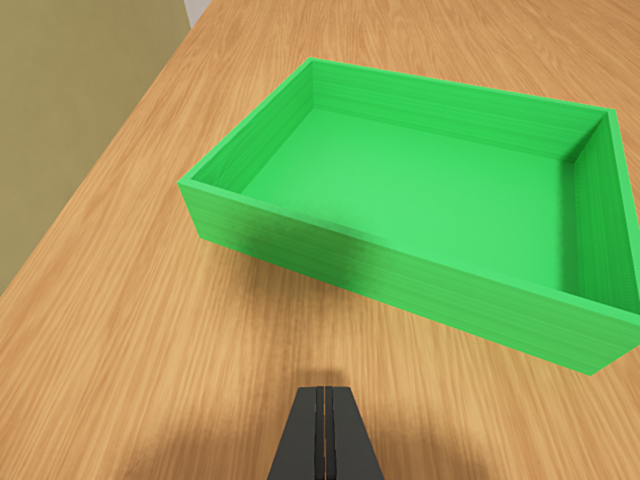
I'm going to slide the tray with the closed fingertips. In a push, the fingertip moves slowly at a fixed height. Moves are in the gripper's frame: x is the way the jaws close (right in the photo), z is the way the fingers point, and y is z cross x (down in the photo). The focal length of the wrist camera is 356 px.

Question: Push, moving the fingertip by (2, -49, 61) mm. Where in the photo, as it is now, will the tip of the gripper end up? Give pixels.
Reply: (327, 219)

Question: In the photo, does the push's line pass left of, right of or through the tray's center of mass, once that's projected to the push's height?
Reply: Left of it

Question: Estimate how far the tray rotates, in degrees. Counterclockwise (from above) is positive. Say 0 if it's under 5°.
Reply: -10
